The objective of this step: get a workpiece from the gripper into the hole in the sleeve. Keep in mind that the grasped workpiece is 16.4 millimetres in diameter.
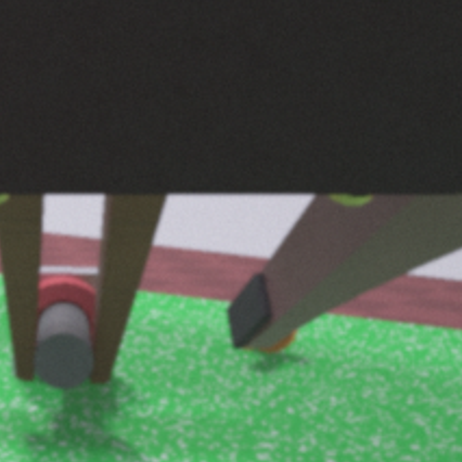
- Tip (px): (63, 327)
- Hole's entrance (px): (62, 328)
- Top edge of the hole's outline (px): (63, 302)
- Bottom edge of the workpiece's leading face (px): (62, 350)
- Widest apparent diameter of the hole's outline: 54 px
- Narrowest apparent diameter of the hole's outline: 52 px
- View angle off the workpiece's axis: 13°
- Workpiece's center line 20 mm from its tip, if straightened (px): (66, 341)
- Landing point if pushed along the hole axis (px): (63, 325)
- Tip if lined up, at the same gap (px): (63, 330)

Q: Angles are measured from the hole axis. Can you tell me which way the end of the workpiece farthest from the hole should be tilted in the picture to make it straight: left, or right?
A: Right

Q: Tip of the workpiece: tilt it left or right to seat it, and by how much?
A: Left by 3°
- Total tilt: 3°
